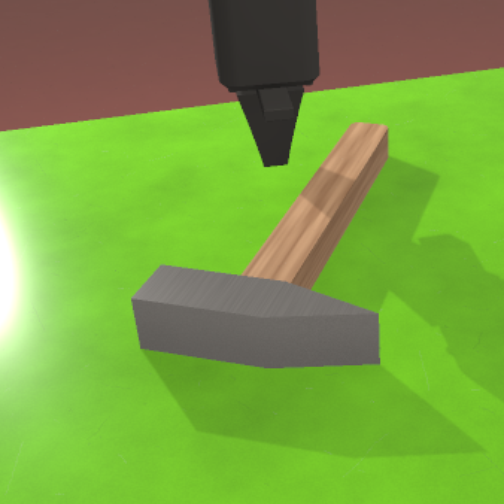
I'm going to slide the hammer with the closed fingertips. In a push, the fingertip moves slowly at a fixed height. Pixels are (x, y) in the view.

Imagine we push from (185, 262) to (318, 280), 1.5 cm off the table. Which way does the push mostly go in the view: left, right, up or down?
right

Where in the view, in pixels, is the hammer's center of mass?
(250, 304)

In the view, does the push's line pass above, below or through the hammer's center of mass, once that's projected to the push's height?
Above it

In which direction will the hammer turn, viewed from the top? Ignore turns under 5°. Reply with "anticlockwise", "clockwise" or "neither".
clockwise
